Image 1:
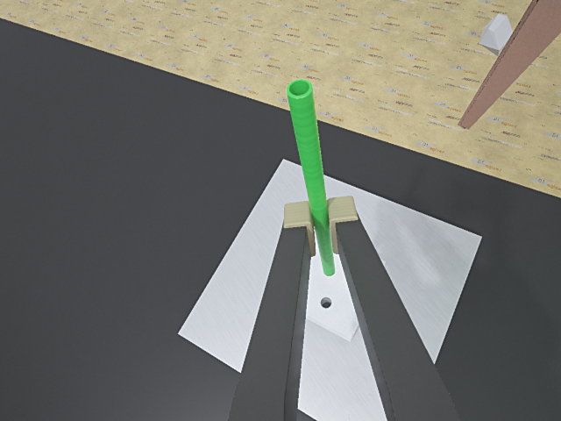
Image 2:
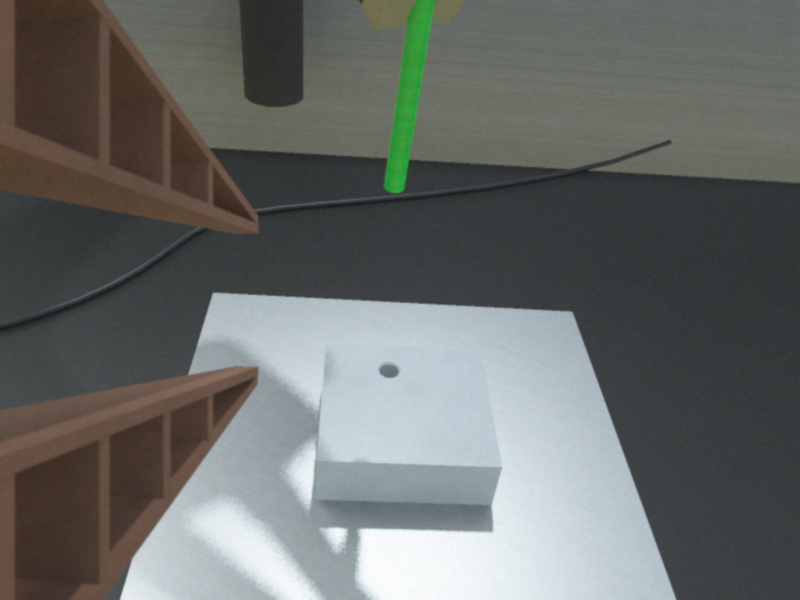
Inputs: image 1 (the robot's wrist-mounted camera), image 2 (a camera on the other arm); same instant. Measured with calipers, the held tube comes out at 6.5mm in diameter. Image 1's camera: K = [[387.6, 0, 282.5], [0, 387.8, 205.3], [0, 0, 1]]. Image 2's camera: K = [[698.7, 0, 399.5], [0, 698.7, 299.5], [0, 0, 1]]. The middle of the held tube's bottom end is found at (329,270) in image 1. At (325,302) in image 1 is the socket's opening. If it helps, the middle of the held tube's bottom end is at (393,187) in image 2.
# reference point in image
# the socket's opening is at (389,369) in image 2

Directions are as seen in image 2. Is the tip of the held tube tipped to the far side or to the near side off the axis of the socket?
Far side
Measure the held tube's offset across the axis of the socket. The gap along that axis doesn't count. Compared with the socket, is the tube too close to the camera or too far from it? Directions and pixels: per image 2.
Too close
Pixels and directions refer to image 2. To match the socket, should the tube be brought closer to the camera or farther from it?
Farther
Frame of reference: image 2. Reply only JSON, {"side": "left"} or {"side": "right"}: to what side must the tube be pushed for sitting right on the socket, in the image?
{"side": "right"}
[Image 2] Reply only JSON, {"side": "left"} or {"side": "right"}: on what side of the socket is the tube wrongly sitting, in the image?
{"side": "left"}
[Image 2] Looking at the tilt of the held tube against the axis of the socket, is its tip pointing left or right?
Left
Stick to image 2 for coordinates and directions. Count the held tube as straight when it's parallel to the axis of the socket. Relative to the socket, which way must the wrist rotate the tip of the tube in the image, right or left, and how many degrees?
Right, 3 degrees
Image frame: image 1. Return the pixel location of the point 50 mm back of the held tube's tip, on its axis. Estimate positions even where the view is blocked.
(322,228)
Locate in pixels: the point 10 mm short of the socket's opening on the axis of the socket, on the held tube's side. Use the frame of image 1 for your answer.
(325,299)
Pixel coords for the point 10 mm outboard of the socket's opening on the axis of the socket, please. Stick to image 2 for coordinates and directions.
(391,351)
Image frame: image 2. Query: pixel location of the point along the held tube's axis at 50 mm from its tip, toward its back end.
(417,31)
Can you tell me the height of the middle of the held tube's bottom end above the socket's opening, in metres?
0.0824 m
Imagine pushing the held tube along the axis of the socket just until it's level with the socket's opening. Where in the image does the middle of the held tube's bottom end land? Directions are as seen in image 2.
(376,374)
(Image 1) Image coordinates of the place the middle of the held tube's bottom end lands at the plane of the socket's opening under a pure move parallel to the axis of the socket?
(334,301)
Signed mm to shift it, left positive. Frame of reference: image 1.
6.0 mm
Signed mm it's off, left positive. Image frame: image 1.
-6.0 mm
